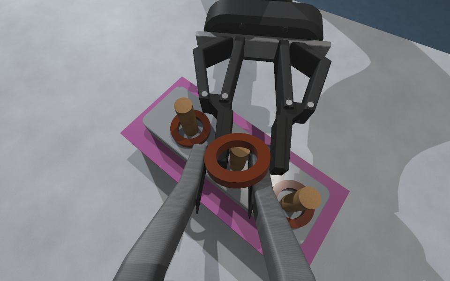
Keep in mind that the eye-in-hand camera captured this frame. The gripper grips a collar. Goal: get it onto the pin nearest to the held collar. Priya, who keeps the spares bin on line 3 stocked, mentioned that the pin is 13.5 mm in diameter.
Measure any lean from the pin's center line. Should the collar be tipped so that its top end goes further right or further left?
right

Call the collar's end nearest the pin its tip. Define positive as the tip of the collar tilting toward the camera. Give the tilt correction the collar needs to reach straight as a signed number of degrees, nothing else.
-23

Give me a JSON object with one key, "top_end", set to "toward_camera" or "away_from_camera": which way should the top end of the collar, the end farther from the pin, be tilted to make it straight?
{"top_end": "toward_camera"}

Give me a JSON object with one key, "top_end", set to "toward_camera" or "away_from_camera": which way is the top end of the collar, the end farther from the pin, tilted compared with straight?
{"top_end": "away_from_camera"}

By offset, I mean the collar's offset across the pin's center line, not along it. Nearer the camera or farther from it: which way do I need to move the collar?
Farther from it.

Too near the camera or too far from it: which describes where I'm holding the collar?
Too near the camera.

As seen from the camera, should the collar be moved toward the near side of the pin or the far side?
far
